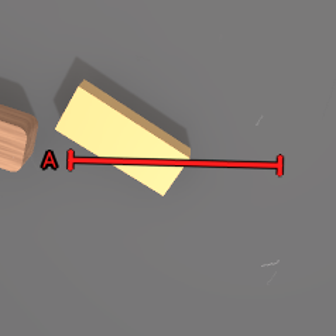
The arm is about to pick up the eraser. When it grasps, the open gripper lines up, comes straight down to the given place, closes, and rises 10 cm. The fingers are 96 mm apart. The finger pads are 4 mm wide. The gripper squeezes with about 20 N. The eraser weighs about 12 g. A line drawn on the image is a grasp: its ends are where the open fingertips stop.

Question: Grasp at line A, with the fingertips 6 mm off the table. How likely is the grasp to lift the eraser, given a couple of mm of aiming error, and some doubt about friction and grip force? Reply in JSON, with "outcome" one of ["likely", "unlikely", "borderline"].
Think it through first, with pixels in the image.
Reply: Open fingertips: (70, 160) and (280, 165)
Way in: clear.
The fingers overlap it by 6 mm from their tips.
They meet a corner or a slope.
That's too steep for friction to hold.
Answer: {"outcome": "unlikely"}
